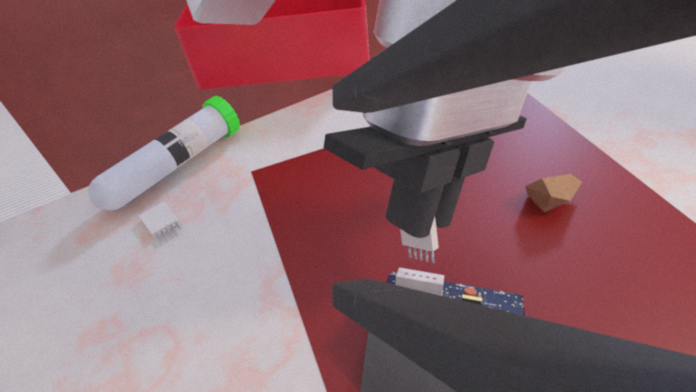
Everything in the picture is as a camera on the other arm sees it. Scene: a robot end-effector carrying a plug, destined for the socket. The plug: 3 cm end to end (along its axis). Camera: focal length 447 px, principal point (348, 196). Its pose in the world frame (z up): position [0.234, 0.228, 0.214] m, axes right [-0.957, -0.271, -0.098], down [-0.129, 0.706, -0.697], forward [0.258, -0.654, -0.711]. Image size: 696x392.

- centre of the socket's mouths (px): (420, 275)
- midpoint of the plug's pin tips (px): (421, 259)
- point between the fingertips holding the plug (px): (417, 221)
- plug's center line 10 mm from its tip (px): (419, 241)
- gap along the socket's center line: 8.9 mm
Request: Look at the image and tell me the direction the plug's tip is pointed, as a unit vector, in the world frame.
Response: [-0.20, 0.44, -0.88]
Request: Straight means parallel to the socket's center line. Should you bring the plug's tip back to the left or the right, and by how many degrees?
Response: The left, 11.7°
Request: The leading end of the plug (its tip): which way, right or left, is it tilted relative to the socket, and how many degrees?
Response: Right, 11.7°
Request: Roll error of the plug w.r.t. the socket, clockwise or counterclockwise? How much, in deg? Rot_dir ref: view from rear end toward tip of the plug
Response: clockwise, 28.3°
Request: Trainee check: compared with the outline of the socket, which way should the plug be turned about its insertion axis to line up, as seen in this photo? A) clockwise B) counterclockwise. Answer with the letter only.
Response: B
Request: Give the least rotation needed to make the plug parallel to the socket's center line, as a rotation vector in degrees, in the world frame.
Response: [0, -11, -5]
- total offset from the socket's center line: 0.1 mm
